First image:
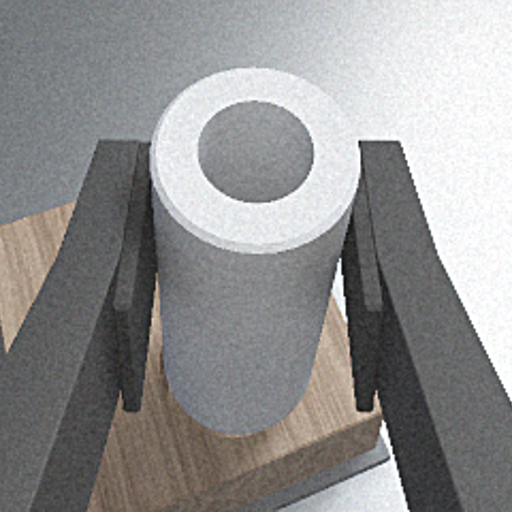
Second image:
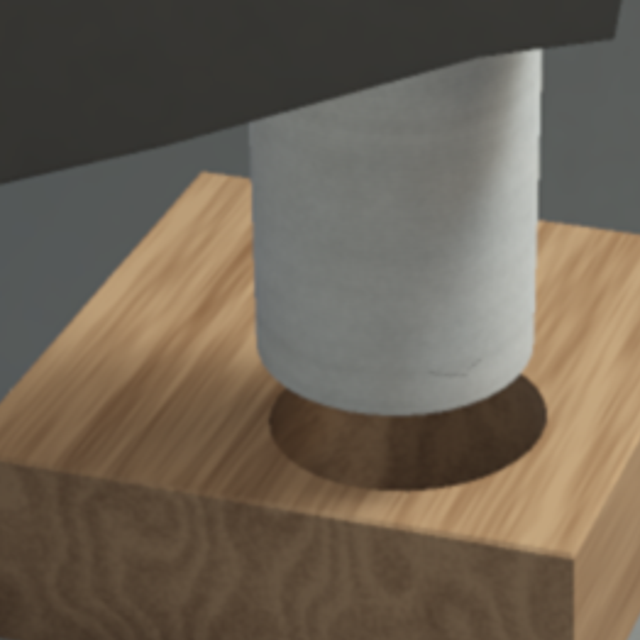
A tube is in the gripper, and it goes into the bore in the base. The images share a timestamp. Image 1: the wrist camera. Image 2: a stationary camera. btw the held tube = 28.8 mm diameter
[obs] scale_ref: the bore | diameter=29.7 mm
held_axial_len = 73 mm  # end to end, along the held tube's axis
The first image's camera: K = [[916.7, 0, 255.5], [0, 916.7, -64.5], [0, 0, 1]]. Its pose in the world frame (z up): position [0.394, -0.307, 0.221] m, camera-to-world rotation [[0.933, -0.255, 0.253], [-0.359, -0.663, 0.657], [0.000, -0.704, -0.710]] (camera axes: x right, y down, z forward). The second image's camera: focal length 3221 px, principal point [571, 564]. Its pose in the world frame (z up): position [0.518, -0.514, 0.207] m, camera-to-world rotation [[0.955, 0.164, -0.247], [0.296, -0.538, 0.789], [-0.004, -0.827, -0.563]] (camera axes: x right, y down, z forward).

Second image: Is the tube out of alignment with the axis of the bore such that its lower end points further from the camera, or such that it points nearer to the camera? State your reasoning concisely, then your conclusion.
Lower end at [395, 339]
20 mm back along its center line: [394, 169]
If it were straight, that would be at [388, 166]
The difference has a component of 3.0 px nearer to the camera
At about 4.59 px/mm, that's 3.0 / 4.59 = 0.7 mm
Its tail end leans asin(0.7 / 20) = 2° that way, so its lower end points further from the camera
Final answer: further
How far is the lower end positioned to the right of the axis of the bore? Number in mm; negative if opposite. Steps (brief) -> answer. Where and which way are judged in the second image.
Lower end at [395, 339], bore at [408, 416]
Gap along the axis ≈ 11.5 mm
Pushed straight in, it lands at [398, 432]
Its miss has a component of 10.2 px to the left
Scale that way ≈ 9.43 px/mm
Offset = 10.2 / 9.43 = 1.1 mm
Final answer: -1.1
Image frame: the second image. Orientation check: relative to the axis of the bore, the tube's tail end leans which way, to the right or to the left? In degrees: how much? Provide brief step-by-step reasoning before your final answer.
Lower end at [395, 339]
20 mm back along its center line: [394, 169]
If it were straight, that would be at [388, 166]
The difference has a component of 6.4 px to the right
At about 9.99 px/mm, that's 6.4 / 9.99 = 0.6 mm
Its tail end leans asin(0.6 / 20) = 2° that way, so its lower end points to the left
Final answer: right, 2°
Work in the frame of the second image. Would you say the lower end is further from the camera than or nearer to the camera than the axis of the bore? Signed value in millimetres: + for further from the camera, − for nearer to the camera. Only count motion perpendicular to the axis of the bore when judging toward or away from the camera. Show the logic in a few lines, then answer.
The second image: lower end at [395, 339], bore at [408, 416]
The first image: lower end at [238, 352], bore at [232, 358]
Let g be the gap along the axis, d the offset away from the second image's camera, and s the offset to the right in the second image
s ≈ -1.1 mm
In the second image it looks 8.0 mm out along the axis: 0.85 g + 0.52 d = 8.0
In the first image it looks 1.2 mm across the axis (right is positive): -0.62 d + 0.79 s = 1.2
Solving: g = 11.5 mm, d = -3.3 mm
Final answer: -3.3
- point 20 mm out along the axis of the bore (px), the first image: [230, 318]
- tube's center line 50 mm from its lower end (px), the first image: [249, 230]
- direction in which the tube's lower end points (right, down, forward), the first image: [-0.05, 0.70, 0.71]
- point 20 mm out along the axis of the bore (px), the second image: [402, 250]
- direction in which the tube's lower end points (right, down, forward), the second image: [-0.03, 0.81, 0.59]
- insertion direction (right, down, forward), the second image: [0.00, 0.83, 0.56]
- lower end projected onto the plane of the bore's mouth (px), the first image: [239, 374]
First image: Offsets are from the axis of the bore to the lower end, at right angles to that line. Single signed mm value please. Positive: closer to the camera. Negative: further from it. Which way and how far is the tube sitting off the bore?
3.3
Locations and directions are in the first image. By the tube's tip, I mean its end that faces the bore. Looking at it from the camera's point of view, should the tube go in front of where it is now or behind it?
behind
